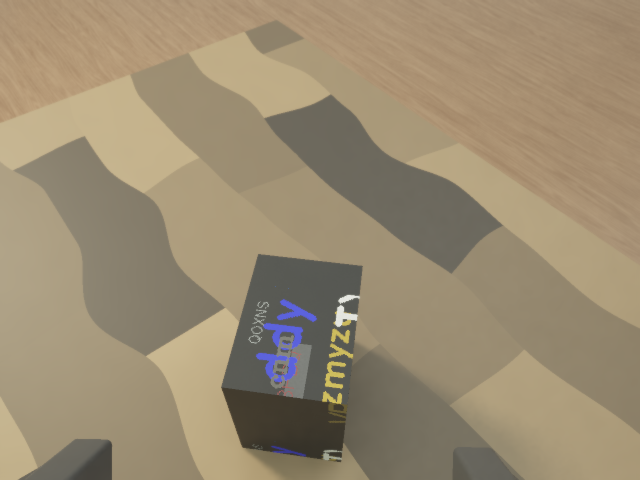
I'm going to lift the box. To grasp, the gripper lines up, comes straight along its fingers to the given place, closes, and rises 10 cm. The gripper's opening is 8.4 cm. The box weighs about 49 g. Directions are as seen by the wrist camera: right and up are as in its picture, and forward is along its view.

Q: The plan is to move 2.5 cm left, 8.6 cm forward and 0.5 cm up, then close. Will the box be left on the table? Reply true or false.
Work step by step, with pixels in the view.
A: Open fingertips: (135, 363) and (337, 367)
Their height above the table: 5.0 cm
Way in: a finger hits the box at (347, 402).
Answer: true

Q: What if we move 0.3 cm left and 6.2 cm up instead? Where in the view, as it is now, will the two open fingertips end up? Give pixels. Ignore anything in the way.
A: (100, 214) and (439, 219)

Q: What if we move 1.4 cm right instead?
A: (167, 464) and (507, 472)
